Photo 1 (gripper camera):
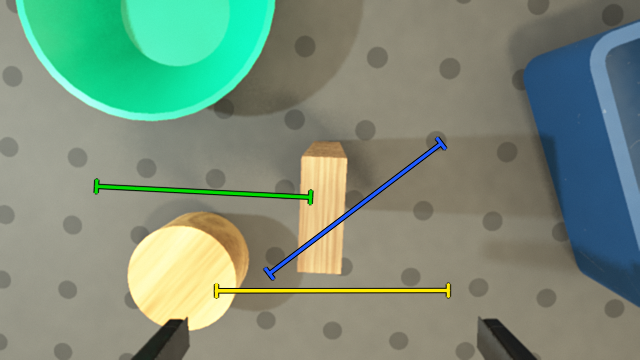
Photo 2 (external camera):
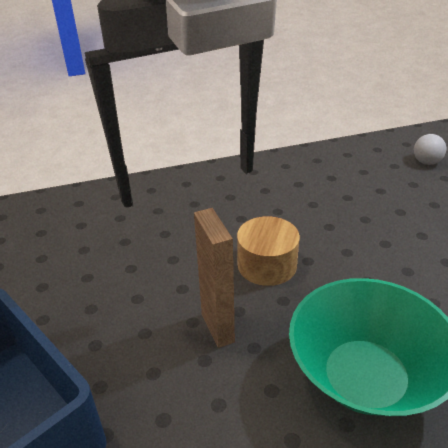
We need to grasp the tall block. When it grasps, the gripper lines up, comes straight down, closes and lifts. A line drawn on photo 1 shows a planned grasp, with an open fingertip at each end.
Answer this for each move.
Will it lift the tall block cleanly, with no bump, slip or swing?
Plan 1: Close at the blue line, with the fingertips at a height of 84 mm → Yes.
